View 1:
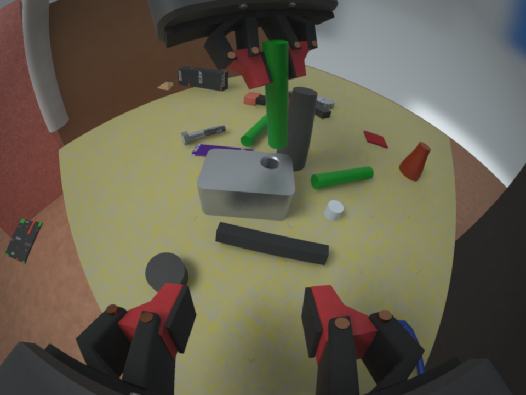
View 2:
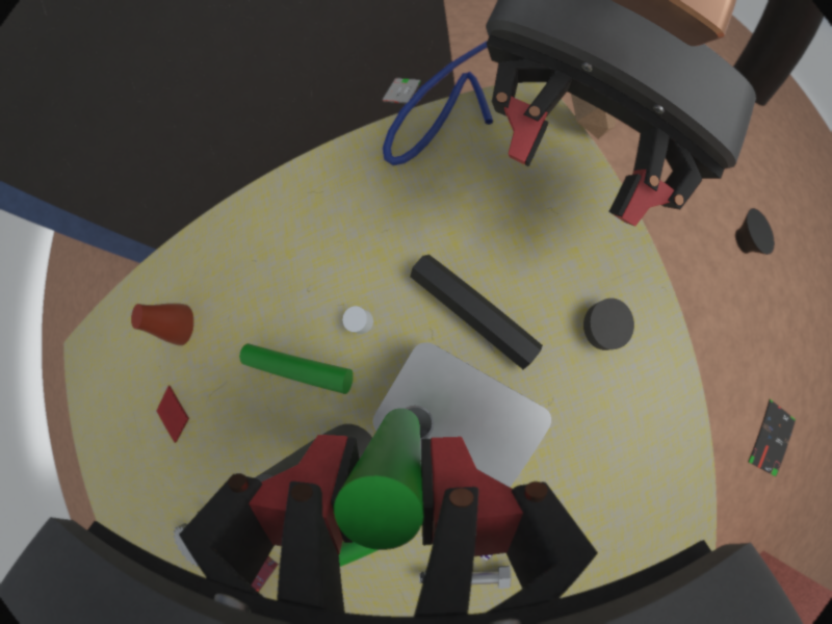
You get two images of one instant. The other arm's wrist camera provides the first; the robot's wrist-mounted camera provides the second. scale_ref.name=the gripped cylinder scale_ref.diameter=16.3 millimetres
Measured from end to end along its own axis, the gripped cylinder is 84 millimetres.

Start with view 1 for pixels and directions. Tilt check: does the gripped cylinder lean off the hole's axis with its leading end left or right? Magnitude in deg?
right, 8°
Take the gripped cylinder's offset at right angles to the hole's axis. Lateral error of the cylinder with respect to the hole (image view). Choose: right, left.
Right
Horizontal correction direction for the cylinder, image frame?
left
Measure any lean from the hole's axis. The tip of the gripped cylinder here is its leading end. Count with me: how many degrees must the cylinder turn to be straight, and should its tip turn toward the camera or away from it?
6 degrees, toward the camera.
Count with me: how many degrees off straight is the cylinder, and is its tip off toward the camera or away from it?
6 degrees, away from the camera.
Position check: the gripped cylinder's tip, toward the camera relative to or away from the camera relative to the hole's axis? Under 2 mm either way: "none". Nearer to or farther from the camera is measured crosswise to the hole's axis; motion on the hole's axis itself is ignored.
none
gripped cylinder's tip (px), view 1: (277, 143)
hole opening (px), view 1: (270, 162)
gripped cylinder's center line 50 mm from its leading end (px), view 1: (276, 87)
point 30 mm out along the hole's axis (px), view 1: (274, 134)
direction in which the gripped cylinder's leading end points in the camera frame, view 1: [0.06, 0.58, 0.81]
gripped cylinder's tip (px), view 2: (400, 426)
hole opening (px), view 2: (415, 423)
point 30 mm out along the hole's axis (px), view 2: (402, 436)
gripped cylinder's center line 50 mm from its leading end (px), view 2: (391, 461)
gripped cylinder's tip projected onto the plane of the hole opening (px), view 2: (410, 417)
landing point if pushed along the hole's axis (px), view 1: (274, 163)
